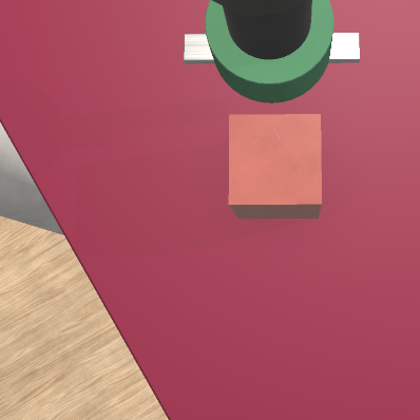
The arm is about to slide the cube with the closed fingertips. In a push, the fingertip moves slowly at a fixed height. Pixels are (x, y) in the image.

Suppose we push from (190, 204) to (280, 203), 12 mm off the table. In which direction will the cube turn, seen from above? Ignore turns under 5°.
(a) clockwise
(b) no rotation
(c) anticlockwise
c

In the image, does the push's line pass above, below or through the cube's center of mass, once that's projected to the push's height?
Below it

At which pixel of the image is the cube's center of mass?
(276, 169)

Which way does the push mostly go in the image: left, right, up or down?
right
